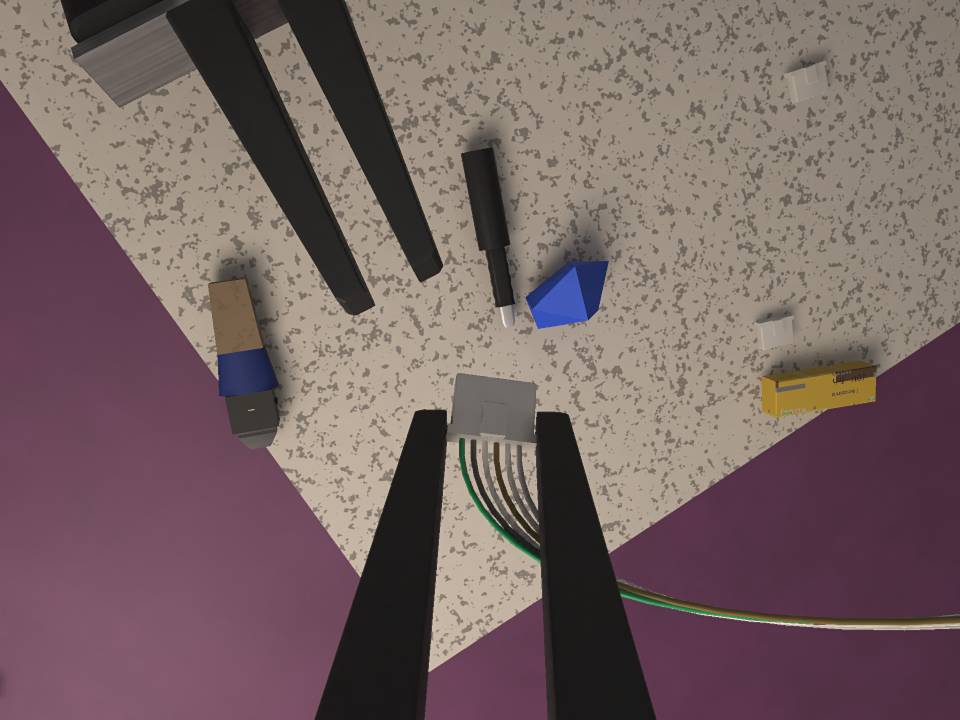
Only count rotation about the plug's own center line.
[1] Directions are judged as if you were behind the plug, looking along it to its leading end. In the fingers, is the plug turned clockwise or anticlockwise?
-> Clockwise
